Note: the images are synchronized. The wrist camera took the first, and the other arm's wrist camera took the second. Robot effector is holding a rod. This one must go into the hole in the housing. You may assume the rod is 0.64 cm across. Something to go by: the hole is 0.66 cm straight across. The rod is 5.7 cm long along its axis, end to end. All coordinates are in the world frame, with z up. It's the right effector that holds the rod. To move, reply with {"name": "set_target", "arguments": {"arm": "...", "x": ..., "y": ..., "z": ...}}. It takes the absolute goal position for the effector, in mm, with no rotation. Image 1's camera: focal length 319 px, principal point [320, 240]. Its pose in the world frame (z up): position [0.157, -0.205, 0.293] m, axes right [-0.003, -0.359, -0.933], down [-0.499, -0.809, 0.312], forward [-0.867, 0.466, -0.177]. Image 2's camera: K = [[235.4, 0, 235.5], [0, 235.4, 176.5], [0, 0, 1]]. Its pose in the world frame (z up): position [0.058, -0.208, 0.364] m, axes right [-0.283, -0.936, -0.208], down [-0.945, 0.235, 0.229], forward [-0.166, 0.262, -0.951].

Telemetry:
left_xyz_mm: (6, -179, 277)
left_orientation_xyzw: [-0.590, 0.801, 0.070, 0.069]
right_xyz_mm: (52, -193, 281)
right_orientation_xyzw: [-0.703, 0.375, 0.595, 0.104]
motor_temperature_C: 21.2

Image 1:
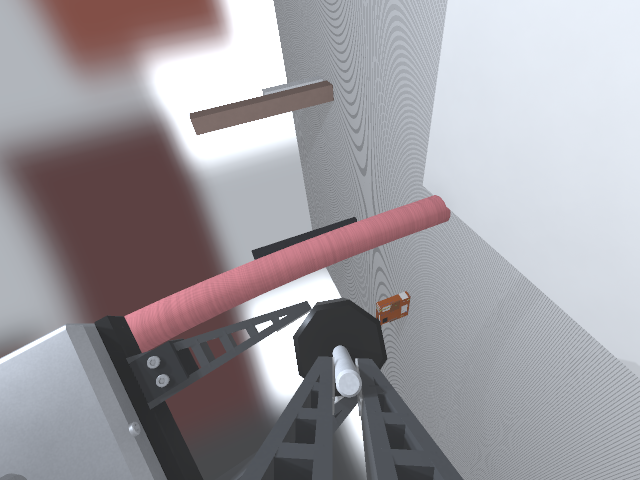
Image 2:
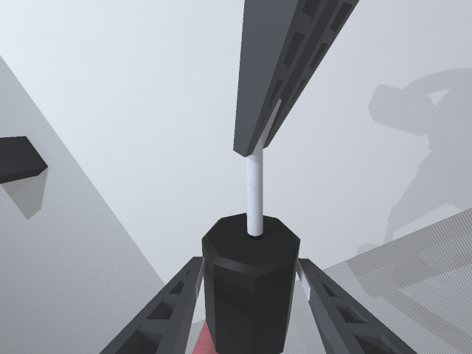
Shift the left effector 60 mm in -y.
{"name": "set_target", "arguments": {"arm": "left", "x": 6, "y": -239, "z": 277}}
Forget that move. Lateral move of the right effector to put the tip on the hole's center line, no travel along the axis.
{"name": "set_target", "arguments": {"arm": "right", "x": 52, "y": -194, "z": 280}}
